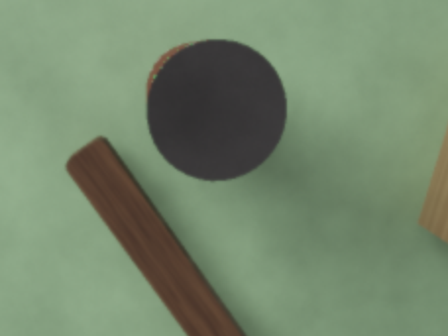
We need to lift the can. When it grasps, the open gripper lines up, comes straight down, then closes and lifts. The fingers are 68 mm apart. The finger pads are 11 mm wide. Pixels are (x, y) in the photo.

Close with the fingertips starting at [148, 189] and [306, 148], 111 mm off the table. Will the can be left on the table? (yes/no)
yes
